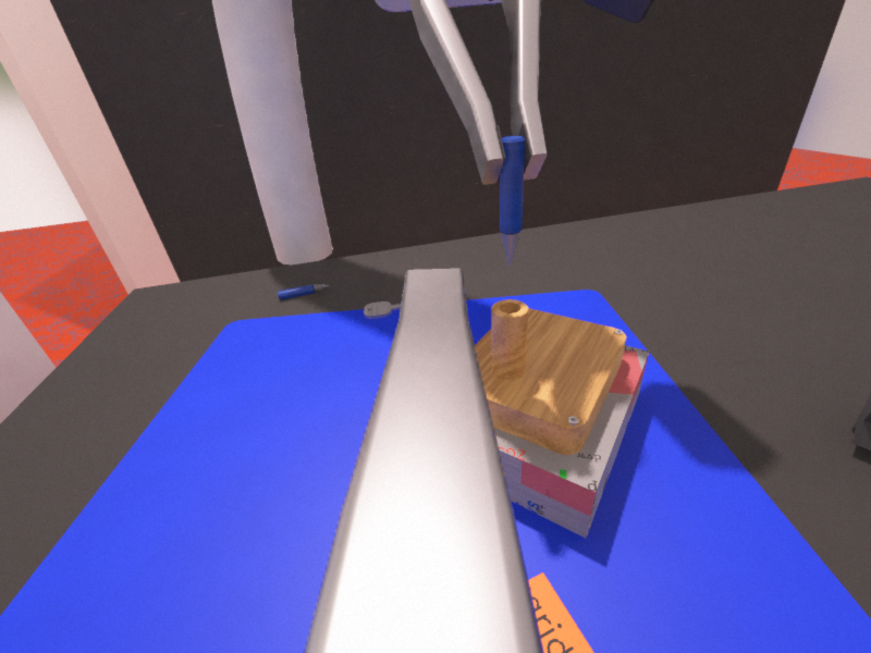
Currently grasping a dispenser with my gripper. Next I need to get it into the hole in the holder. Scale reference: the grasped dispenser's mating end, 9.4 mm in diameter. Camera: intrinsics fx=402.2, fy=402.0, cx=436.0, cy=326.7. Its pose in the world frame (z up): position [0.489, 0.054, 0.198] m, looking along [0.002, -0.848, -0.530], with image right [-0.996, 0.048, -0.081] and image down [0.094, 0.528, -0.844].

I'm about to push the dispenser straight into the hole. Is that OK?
Yes. It's lined up and straight, so slide it straight in.
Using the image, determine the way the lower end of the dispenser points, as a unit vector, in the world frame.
[0.00, -0.01, -1.00]
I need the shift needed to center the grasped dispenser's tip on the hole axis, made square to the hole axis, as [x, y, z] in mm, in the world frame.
[-0.3, 0.0, 0.0]
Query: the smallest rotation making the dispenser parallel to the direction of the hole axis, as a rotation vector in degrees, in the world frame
[0, 0, 0]
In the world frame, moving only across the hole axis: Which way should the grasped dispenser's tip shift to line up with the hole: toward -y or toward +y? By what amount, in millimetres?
0.0 mm
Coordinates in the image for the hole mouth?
(509, 307)
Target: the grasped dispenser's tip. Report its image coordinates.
(510, 264)
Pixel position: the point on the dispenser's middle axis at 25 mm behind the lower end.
(510, 212)
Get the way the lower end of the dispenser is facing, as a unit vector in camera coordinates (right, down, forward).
[0.08, 0.84, 0.54]
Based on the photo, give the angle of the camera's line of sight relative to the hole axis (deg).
60.3
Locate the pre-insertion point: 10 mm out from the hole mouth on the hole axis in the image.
(510, 290)
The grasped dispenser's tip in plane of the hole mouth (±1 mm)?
no
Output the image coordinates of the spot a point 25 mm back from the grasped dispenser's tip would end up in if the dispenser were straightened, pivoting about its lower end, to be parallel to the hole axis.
(510, 212)
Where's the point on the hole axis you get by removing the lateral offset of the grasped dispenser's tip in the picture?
(510, 264)
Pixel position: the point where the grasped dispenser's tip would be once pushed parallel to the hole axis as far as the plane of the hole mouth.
(509, 307)
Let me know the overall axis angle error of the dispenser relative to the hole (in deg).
0.4
